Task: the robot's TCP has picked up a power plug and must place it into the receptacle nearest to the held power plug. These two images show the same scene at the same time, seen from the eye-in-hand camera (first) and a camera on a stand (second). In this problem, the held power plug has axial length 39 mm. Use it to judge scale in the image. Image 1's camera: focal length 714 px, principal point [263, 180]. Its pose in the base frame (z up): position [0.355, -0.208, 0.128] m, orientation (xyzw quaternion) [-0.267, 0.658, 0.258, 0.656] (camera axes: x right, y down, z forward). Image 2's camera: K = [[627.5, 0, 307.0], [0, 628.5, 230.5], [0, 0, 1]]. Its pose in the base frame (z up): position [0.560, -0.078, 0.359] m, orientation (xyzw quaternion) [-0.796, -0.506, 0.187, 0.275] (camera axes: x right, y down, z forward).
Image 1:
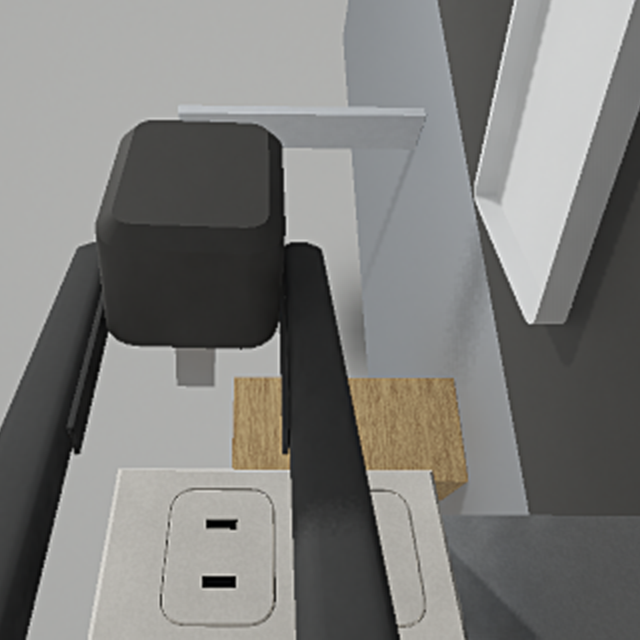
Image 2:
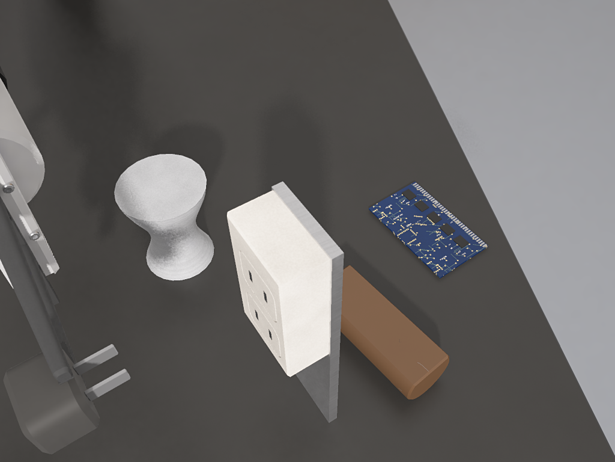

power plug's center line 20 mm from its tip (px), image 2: [73, 388]
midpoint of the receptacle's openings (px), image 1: [220, 552]
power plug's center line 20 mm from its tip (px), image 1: [197, 269]
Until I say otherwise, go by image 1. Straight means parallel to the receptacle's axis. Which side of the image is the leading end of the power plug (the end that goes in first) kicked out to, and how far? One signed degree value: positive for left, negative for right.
2°
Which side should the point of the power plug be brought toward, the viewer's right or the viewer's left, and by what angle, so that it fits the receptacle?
The viewer's right, 2°
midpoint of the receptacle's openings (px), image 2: [257, 286]
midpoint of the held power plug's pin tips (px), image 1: [199, 354]
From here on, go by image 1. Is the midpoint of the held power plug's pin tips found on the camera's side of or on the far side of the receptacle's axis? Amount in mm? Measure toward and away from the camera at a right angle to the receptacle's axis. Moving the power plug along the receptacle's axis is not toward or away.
2.7 mm to the far side
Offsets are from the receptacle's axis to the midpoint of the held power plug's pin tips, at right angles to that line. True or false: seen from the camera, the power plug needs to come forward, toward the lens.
True
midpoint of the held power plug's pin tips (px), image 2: [121, 360]
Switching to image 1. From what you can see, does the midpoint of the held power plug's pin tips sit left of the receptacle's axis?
yes
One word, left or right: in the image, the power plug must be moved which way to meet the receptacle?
right
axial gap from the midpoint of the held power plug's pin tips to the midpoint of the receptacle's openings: 62.4 mm
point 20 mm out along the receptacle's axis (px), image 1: [218, 502]
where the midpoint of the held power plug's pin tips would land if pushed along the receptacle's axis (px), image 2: [260, 287]
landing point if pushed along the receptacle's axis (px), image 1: [209, 541]
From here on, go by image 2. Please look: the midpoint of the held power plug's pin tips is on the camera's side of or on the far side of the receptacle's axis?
camera's side
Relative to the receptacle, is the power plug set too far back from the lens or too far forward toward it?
Too far forward toward the lens, 3.4 mm.
